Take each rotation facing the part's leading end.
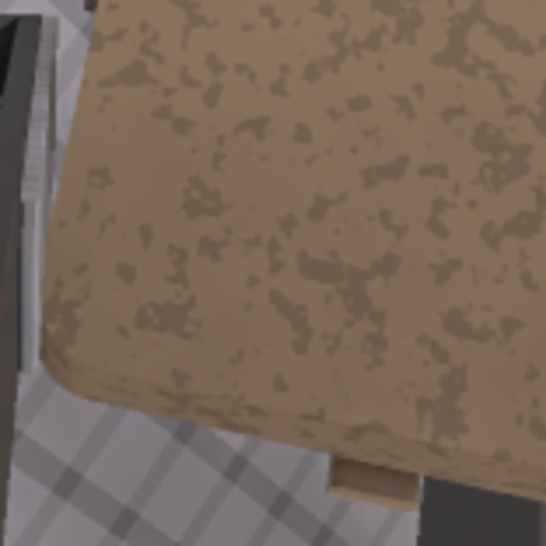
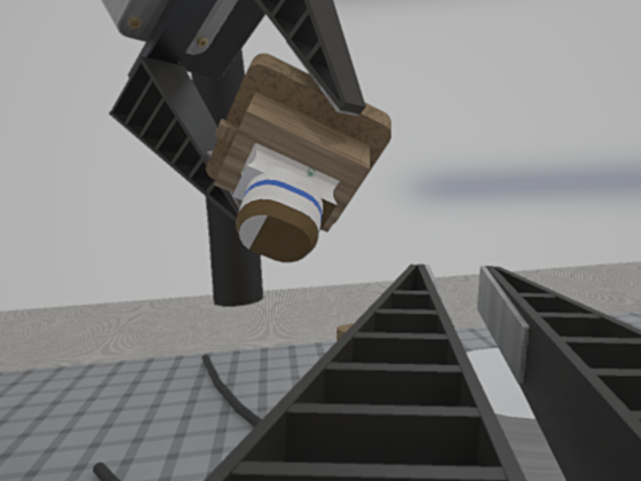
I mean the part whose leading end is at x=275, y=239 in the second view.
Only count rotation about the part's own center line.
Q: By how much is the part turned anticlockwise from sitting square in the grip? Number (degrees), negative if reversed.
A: 10
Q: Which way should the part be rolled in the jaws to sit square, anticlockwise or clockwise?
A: Clockwise
